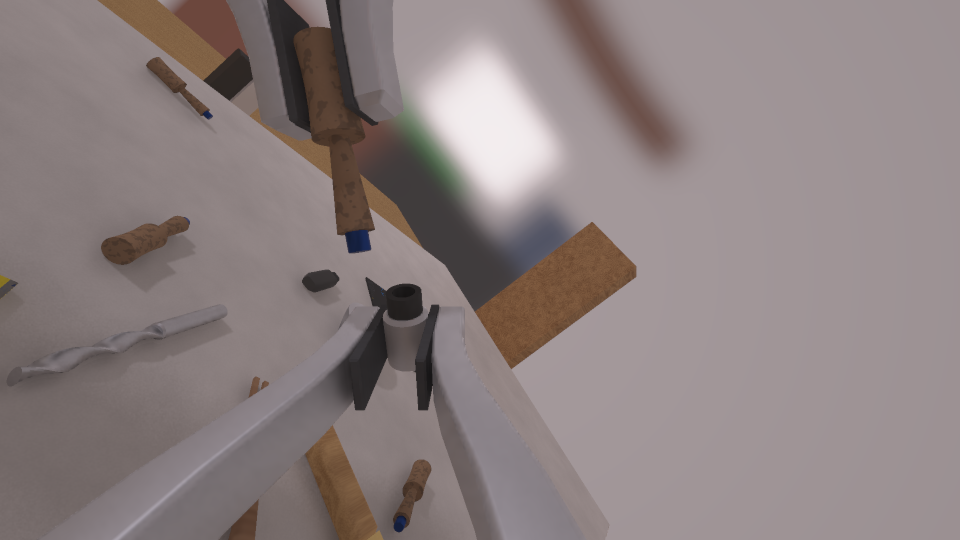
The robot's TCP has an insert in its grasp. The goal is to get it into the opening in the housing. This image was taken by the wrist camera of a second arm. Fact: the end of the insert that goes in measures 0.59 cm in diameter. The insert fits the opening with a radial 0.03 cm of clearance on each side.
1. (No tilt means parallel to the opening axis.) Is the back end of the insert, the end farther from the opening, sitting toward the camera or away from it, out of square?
Away from it

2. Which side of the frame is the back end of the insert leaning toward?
Left

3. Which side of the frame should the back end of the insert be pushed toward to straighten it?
Right
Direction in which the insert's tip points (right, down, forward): [0.17, 0.98, 0.03]
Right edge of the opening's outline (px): [415, 290]
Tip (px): [360, 251]
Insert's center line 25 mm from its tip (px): [342, 156]
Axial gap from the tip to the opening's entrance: 12.6 mm
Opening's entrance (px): [403, 291]
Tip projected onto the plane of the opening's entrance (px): [366, 293]
